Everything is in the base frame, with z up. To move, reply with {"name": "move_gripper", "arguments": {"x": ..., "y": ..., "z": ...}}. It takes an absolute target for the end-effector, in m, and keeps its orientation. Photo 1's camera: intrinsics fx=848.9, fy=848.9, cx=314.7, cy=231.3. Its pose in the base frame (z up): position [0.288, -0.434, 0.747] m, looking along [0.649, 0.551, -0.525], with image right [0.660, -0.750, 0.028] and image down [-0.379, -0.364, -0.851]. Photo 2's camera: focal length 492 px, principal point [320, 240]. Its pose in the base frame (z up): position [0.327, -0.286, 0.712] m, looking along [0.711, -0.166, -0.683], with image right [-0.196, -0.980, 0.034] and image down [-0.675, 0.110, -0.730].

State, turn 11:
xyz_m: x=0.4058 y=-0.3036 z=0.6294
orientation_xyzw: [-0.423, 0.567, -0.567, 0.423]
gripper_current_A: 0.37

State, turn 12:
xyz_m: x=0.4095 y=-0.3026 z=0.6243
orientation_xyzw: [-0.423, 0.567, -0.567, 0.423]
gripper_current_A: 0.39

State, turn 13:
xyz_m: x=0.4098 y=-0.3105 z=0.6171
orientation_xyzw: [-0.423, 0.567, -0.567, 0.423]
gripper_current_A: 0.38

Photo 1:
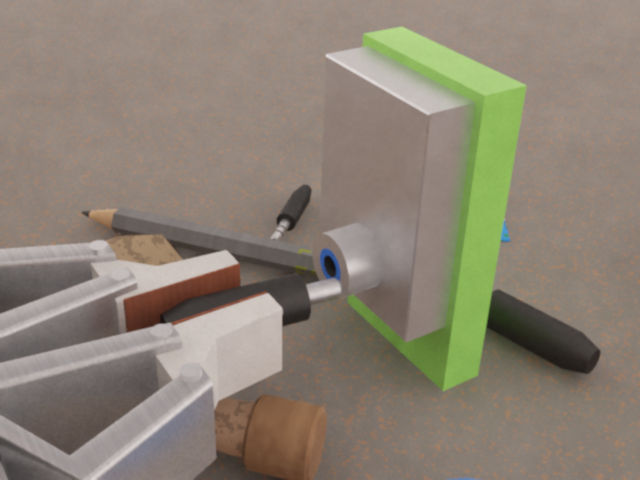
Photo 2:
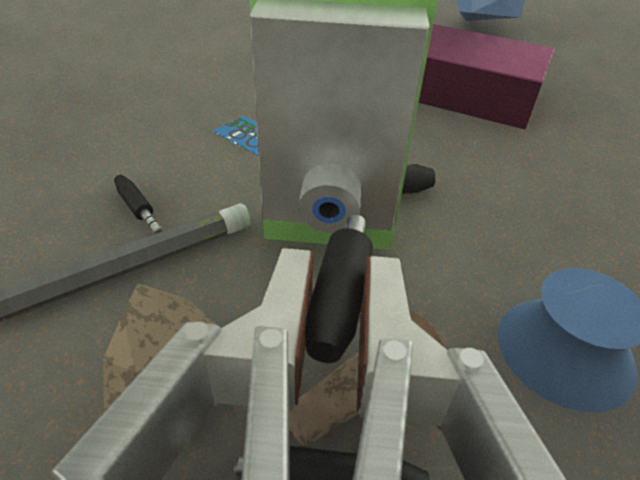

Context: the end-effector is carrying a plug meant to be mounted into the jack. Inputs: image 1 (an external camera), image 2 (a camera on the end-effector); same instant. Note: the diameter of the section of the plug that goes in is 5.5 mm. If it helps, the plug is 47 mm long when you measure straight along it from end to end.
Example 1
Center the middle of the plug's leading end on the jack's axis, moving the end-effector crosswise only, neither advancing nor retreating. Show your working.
Now at x=0.4098 y=-0.3105 z=0.6171
Move by x=0.0024 y=0.0081 z=0.0008
x: 0.4098 + 0.0024 = 0.4122
y: -0.3105 + 0.0081 = -0.3024
z: 0.6171 + 0.0008 = 0.6179
=> {"name": "move_gripper", "arguments": {"x": 0.4122, "y": -0.3024, "z": 0.6179}}
